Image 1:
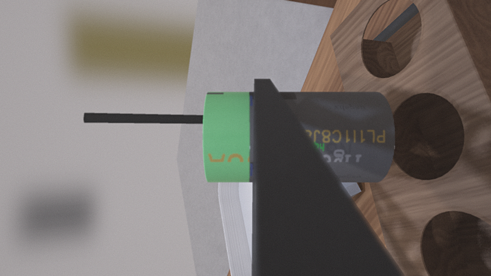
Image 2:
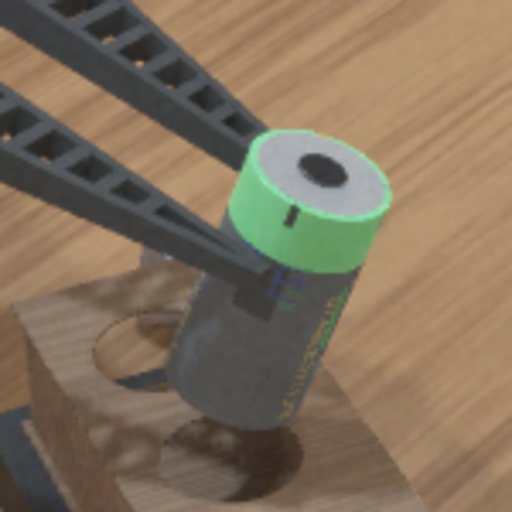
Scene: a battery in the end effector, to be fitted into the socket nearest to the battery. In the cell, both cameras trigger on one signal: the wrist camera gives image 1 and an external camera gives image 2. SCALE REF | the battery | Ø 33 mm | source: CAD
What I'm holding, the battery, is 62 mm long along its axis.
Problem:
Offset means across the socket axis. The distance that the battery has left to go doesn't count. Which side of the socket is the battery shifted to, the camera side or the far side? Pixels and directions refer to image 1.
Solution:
The far side, 1 mm.
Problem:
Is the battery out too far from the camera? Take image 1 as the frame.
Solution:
Yes
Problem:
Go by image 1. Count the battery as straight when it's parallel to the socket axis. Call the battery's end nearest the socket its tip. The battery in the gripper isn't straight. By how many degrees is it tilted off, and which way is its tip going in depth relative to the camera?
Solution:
21°, tip toward the camera
